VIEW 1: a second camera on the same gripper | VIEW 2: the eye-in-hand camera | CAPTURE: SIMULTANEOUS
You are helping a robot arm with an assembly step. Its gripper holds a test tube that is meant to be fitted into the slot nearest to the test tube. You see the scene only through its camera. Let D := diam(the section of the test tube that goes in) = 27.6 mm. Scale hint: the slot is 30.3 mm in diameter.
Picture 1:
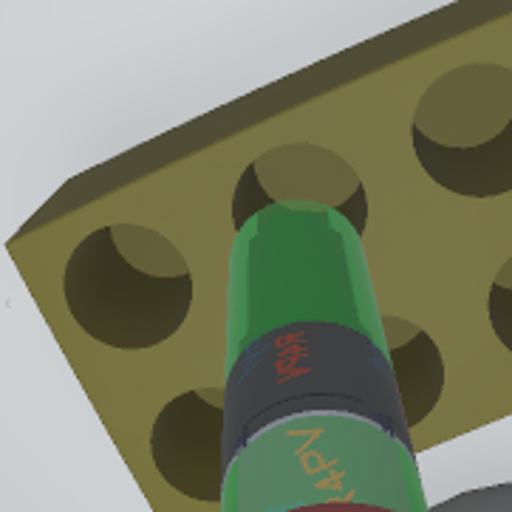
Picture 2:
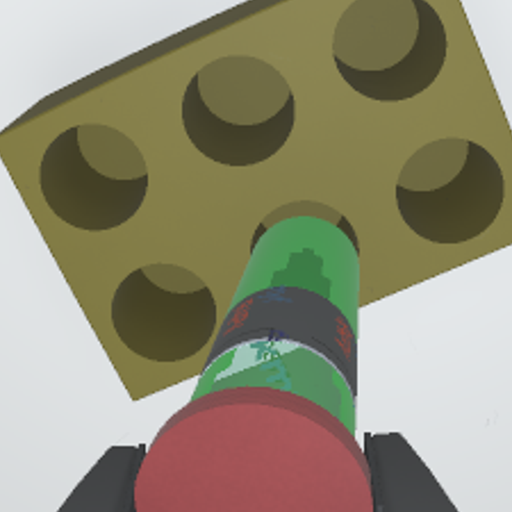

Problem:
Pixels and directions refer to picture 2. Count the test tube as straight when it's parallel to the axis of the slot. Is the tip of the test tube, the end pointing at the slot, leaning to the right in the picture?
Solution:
Yes
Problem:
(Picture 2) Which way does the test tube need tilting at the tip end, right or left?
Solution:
Left
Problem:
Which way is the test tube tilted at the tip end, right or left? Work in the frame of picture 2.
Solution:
Right
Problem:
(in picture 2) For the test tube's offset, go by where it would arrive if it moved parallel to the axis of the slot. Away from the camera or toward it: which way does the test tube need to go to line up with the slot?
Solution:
away
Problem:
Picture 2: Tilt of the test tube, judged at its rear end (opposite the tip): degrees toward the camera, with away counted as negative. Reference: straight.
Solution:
4°
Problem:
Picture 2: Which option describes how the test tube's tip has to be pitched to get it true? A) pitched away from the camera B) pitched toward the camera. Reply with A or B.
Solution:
B
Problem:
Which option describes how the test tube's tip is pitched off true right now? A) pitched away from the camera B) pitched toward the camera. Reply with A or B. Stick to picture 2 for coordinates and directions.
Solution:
A
